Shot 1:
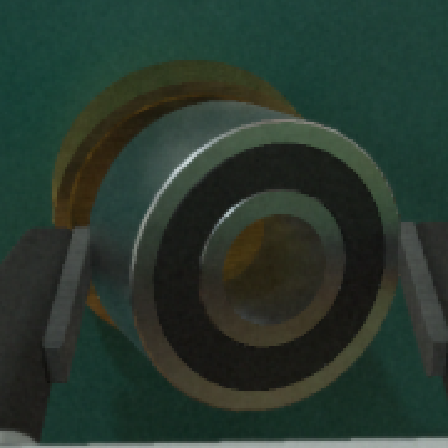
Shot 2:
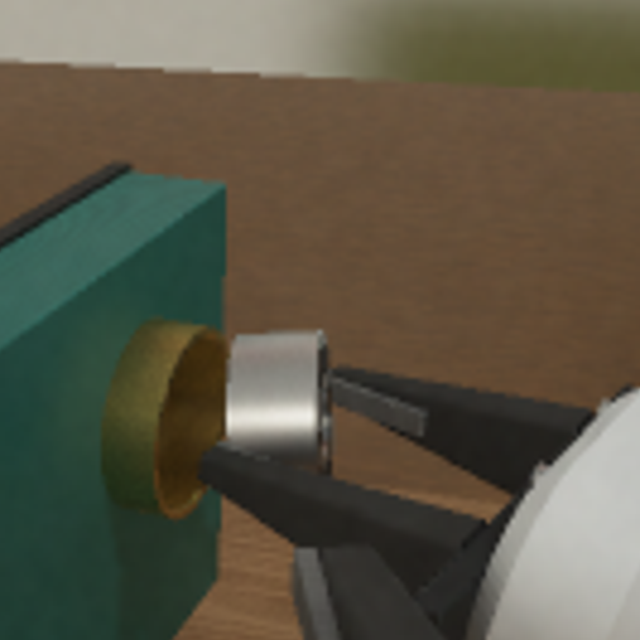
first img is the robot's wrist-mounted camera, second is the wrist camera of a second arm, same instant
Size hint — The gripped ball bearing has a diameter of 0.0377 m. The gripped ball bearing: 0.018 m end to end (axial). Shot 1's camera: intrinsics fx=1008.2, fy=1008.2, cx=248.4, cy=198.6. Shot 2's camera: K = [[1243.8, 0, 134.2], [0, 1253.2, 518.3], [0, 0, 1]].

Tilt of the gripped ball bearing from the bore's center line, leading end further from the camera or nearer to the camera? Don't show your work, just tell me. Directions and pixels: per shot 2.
Nearer
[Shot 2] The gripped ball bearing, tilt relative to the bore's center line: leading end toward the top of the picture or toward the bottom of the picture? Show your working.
Leading end at (241, 422)
10 mm back along its center line: (287, 421)
If it were straight, that would be at (285, 431)
The difference has a component of 10.4 px toward the top of the picture
At about 4.69 px/mm, that's 10.4 / 4.69 = 2.2 mm
Its rear end leans asin(2.2 / 10) = 13° that way, so its leading end points toward the bottom of the picture
Answer: Down
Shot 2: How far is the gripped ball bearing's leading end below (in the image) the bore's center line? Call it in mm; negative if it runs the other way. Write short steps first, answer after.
Leading end at (241, 422), bore at (194, 424)
Gap along the axis ≈ 10.7 mm
Pushed straight in, it lands at (196, 413)
Its miss has a component of 11.1 px toward the top of the picture
Scale that way ≈ 4.56 px/mm
Offset = 11.1 / 4.56 = 2.4 mm
Answer: -2.4
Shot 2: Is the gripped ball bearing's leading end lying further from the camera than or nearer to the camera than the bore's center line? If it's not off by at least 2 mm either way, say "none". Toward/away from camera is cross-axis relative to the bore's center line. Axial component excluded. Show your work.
Shot 2: leading end at (241, 422), bore at (194, 424)
Shot 1: leading end at (217, 234), bore at (200, 220)
Let g be the gap along the axis, d the offset away from shot 2's camera, and s the offset downward in shot 2
s ≈ -2.4 mm
In shot 2 it looks 9.9 mm out along the axis: 0.94 g + 0.35 d = 9.9
In shot 1 it looks 1.6 mm across the axis (right is positive): 0.71 d - 0.7 s = 1.6
Solving: g = 10.6 mm, d = -0.1 mm
Answer: none
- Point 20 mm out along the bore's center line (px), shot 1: (223, 278)
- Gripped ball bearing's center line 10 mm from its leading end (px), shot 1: (247, 252)
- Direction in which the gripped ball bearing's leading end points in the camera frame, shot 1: [-0.42, -0.21, 0.88]
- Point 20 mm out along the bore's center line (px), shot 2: (280, 441)
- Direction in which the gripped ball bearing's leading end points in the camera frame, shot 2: [-0.97, 0.01, 0.25]
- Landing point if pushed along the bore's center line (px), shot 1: (205, 205)
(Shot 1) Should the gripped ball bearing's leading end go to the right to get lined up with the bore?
No
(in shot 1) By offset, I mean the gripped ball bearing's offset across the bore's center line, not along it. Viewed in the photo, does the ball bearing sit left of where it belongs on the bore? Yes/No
No
